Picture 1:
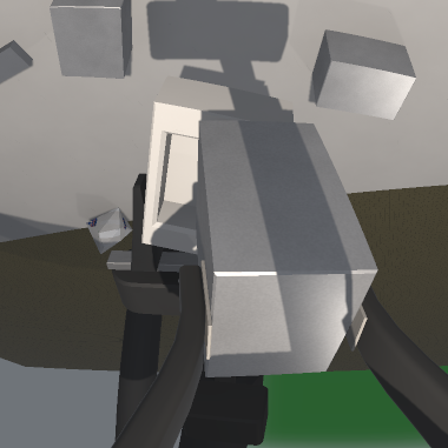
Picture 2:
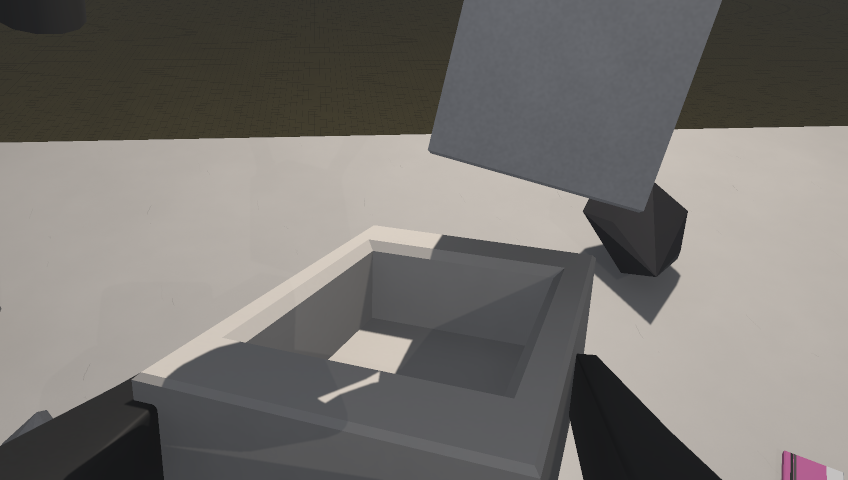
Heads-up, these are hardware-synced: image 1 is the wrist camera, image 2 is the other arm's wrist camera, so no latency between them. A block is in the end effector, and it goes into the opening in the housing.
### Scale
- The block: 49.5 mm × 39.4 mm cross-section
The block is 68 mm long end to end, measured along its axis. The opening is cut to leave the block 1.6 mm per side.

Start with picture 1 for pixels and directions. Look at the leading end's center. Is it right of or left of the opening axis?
Right
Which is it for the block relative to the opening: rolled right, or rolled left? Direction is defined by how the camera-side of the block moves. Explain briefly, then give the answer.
Across its leading end, its midline runs from (198, 177) to (300, 178)
Matched to the opening, that would run from (199, 172) to (298, 183)
So it's rolled about 7° left
So: Left
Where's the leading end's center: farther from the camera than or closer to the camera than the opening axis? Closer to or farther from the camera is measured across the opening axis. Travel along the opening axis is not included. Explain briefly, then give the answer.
Picture 1: leading end at (250, 177), opening at (206, 193)
Picture 2: leading end at (538, 159), opening at (421, 297)
Let g be the gap along the axis, d the offset away from picture 1's camera, and s the offset to the right in picture 1
s ≈ 16.6 mm
In picture 1 it looks -9.2 mm out along the axis: 0.63 g + 0.77 d - 0.05 s = -9.2
In picture 2 it looks 30.2 mm out along the axis: 0.92 g - 0.37 d - 0.1 s = 30.2
Solving: g = 22.8 mm, d = -29.5 mm
So: Closer
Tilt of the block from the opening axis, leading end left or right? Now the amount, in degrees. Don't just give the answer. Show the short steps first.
Leading end at (250, 177)
50 mm back along its center line: (272, 281)
If it were straight, that would be at (238, 279)
The difference has a component of 33.5 px right
At about 3.39 px/mm, that's 33.5 / 3.39 = 9.9 mm
Its tail end leans asin(9.9 / 50) = 11° that way, so its leading end points left
So: 11° left
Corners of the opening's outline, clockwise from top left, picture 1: (165, 135), (266, 156), (240, 242), (155, 224)
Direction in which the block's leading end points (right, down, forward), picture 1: [-0.03, -0.77, 0.64]
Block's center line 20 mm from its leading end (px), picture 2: (566, 66)
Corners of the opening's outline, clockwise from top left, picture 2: (240, 334), (373, 242), (554, 269), (503, 388)
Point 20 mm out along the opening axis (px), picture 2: (425, 193)
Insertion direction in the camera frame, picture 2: [-0.04, 0.95, 0.30]
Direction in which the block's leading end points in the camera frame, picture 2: [-0.24, 0.92, 0.32]
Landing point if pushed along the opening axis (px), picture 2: (528, 259)
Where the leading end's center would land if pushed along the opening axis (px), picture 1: (253, 145)
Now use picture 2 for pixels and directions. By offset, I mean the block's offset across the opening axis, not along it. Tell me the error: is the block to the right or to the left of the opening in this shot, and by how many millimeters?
To the right, 21.3 millimeters
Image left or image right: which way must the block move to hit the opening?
Image left
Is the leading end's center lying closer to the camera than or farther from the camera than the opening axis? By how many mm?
26.2 mm farther
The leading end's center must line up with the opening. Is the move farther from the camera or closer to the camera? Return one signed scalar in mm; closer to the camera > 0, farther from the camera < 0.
+26.2
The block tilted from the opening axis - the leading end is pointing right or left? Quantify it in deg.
11° left
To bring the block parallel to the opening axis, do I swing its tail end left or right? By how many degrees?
11° left
